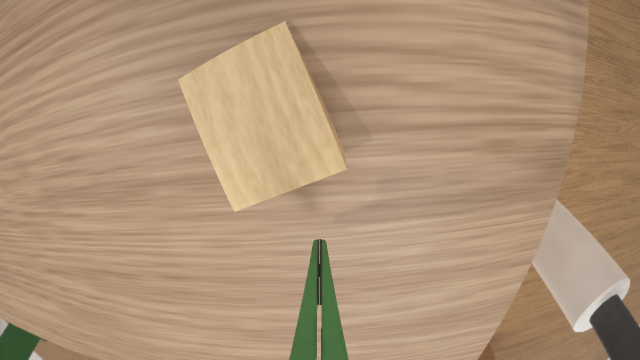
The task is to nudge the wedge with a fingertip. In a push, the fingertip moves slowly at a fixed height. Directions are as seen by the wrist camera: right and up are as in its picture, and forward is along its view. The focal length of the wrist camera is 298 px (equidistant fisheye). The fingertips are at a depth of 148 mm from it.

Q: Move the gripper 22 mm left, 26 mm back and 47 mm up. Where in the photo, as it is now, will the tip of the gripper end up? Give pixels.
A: (266, 144)

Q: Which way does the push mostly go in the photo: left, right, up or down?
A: up

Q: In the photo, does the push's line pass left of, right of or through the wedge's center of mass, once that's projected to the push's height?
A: Through it

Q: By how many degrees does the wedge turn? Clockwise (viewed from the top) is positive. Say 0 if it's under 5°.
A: 0
